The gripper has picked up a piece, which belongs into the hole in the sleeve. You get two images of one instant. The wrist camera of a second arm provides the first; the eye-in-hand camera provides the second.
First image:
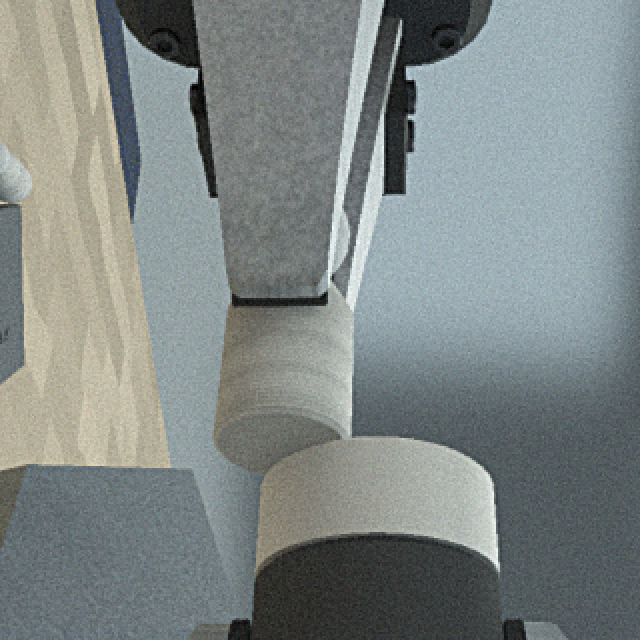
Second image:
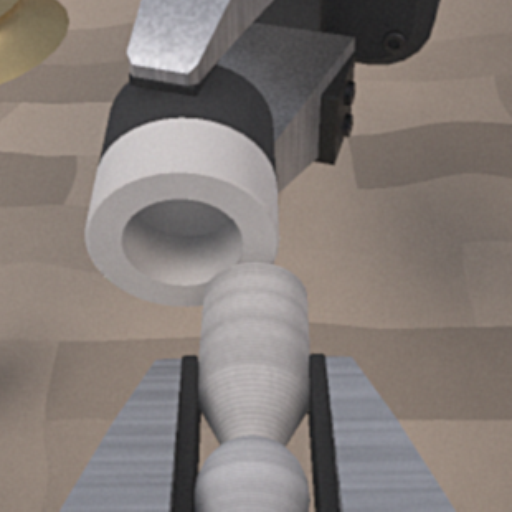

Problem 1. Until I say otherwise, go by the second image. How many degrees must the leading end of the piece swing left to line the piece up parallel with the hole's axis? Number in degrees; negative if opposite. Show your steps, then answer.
Leading end at [255, 295]
20 mm back along its center line: [253, 433]
If it were straight, that would be at [258, 434]
The difference has a component of 5.1 px left
At about 8.97 px/mm, that's 5.1 / 8.97 = 0.6 mm
Its tail end leans asin(0.6 / 20) = 2° that way, so its leading end points right
Answer: 2
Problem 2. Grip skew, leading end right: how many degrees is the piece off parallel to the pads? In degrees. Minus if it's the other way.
2
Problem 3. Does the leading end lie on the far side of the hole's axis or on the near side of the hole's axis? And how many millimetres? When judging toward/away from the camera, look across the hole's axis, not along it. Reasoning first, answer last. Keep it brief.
The second image: leading end at [255, 295], hole at [182, 244]
The first image: leading end at [281, 446], hole at [377, 489]
Let g be the gap along the axis, d the offset away from the second image's camera, and s the offset to the right in the second image
s ≈ 9.5 mm
In the second image it looks 6.0 mm out along the axis: 0.71 g + 0.7 d - 0.04 s = 6.0
In the first image it looks -9.3 mm across the axis (right is positive): -1.0 d - 0.05 s = -9.3
Solving: g = 0.3 mm, d = 8.8 mm
Answer: Far side, 8.8 mm
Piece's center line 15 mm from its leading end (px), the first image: [290, 323]
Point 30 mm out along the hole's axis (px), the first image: [377, 263]
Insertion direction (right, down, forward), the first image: [0.00, 0.83, -0.56]
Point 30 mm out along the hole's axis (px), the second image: [165, 470]
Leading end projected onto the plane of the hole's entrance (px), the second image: [255, 293]
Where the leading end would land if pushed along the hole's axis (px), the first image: [281, 449]
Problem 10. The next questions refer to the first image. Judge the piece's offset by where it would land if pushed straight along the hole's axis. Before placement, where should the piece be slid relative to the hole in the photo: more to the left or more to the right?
It should be slid more to the right.
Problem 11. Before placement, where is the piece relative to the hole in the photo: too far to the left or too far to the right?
It's too far to the left.
